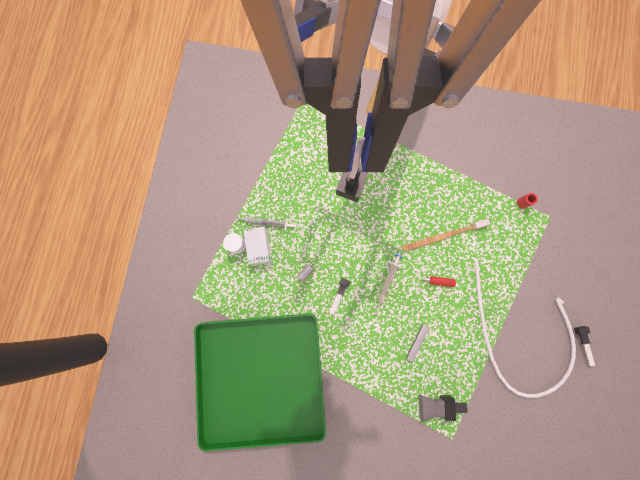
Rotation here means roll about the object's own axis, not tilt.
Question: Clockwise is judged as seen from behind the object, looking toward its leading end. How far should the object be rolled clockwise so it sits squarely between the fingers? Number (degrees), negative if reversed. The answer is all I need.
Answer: -22
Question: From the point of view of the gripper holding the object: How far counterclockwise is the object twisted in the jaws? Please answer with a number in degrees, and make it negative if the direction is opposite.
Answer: -22
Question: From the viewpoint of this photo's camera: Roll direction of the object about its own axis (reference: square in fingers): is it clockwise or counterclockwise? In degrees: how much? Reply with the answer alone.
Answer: clockwise, 22°
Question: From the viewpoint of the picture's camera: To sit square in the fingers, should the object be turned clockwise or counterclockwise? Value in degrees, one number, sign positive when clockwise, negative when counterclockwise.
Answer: -22
